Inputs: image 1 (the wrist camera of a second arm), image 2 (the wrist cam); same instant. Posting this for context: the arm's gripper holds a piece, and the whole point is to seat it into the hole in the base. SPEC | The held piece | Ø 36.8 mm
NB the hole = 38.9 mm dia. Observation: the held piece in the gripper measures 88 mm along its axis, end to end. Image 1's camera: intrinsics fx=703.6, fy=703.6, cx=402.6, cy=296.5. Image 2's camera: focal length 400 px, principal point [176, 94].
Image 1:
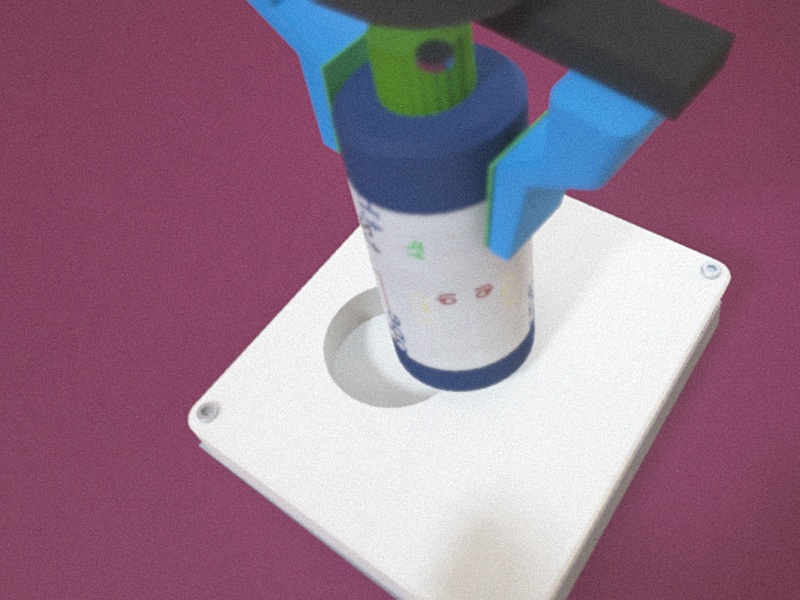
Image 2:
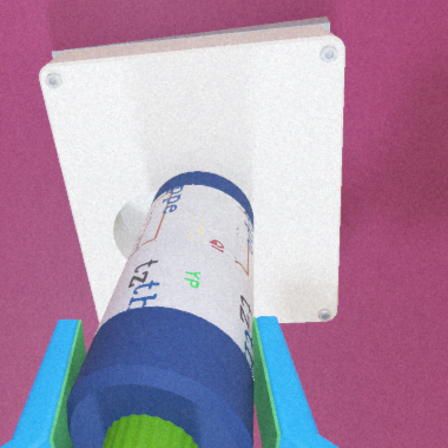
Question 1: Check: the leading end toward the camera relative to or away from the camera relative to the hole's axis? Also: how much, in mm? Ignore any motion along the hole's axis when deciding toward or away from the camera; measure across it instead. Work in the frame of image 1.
toward, 2 mm

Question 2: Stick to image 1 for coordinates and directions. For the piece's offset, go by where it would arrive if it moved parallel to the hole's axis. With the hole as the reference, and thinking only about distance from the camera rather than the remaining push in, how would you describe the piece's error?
Closer to the camera than the target

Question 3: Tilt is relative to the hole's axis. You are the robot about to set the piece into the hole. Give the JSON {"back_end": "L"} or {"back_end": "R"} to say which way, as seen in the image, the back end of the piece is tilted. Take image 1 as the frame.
{"back_end": "L"}

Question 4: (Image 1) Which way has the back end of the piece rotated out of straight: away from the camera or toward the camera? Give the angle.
Away from the camera, 7.4°

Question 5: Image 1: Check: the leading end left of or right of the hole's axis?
right

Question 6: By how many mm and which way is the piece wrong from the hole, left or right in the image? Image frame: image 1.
19 mm right
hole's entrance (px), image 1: [394, 342]
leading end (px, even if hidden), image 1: [464, 337]
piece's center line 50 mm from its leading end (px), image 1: [442, 192]
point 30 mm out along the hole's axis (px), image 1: [381, 277]
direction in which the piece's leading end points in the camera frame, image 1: [0.16, 0.65, 0.74]
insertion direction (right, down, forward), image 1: [0.09, 0.56, 0.82]
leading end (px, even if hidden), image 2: [202, 213]
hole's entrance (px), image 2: [163, 234]
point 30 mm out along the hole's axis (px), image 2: [155, 300]
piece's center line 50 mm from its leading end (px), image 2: [177, 332]
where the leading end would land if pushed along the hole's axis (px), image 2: [202, 209]
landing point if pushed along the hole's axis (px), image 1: [464, 342]

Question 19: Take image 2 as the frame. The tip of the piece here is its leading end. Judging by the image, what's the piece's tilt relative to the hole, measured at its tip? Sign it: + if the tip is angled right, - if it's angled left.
7.7°

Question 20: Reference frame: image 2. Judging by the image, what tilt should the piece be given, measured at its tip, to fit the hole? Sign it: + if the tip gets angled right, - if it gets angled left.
-7.7°

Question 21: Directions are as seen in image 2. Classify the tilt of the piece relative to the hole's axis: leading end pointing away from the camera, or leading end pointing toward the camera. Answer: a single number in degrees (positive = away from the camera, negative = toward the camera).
2.3

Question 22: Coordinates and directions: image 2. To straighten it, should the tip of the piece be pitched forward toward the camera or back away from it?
The tip should be pitched forward toward the camera.
